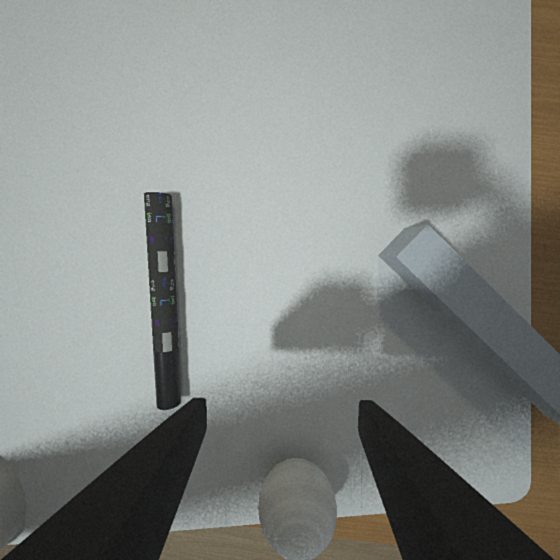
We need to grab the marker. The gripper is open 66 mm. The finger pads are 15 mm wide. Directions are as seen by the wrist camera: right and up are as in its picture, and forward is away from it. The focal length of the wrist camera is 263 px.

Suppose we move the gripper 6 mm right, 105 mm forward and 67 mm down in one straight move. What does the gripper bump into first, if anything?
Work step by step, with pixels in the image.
Path of the gripper's tip: [282, 413] to [288, 430]
Height above the table: 71 mm to -26 mm
After 92 mm, a finger hits the table at [236, 419].
Answer: The table

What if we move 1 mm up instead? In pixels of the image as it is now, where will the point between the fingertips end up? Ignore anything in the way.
[282, 410]

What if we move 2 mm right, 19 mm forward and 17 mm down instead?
[285, 428]

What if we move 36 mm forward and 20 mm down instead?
[281, 417]
